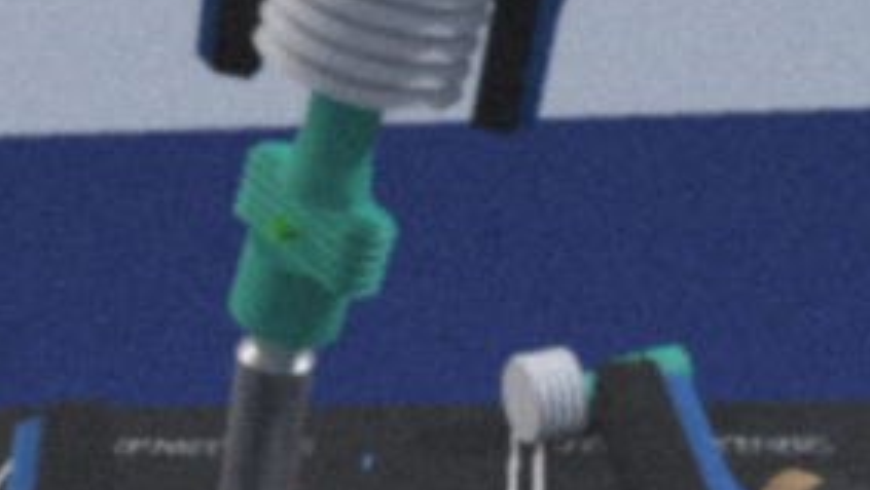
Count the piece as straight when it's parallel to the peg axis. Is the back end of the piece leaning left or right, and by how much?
Right, 7°
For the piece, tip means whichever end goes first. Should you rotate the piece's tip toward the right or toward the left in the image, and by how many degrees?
Toward the right, 7°
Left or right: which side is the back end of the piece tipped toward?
Right
